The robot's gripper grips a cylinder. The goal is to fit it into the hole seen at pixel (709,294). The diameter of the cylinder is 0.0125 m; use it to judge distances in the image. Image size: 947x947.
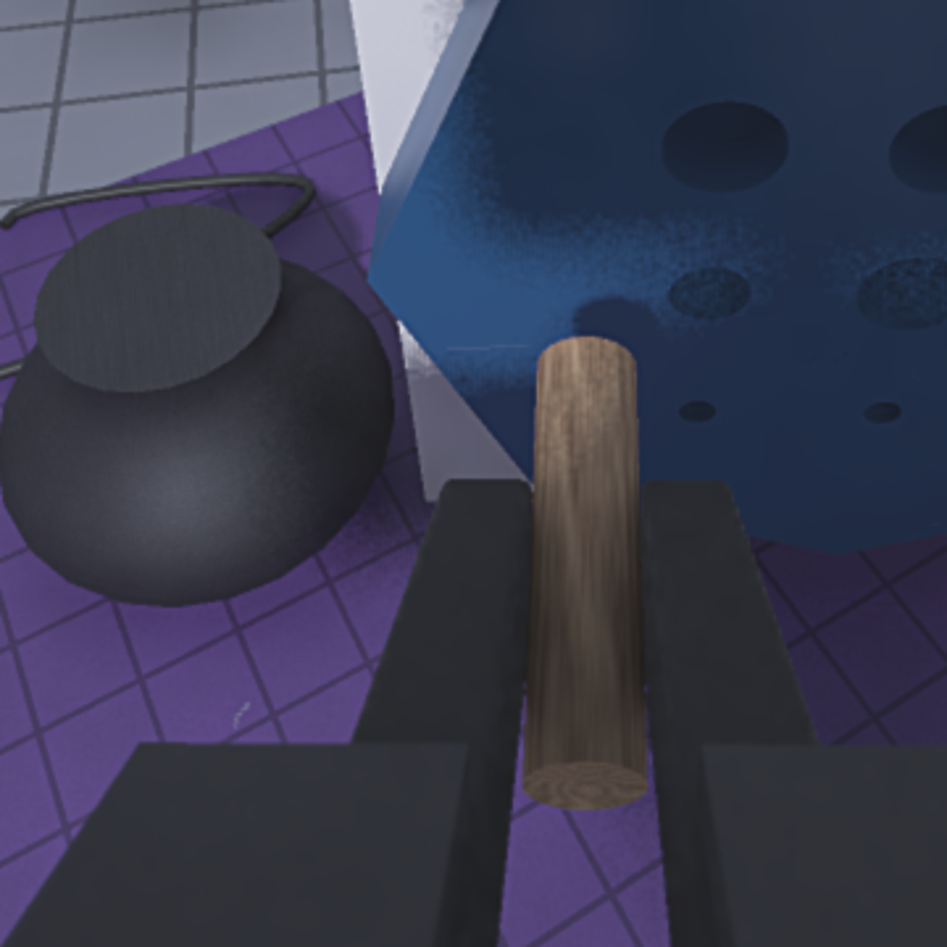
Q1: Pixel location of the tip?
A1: (586, 367)
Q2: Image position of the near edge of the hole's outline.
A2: (709, 267)
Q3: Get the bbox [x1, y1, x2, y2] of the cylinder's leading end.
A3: [537, 337, 635, 395]
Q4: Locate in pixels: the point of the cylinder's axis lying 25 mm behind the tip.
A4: (585, 548)
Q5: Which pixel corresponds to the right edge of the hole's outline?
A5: (750, 292)
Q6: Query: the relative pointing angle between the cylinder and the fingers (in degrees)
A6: 41.8
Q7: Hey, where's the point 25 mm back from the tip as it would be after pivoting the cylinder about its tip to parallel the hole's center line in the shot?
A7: (585, 548)
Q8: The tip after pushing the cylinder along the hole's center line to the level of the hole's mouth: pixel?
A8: (587, 194)
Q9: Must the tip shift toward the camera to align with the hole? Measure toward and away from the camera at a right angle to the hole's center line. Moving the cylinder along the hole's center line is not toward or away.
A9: no
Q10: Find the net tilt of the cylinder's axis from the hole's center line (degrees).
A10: 0.1
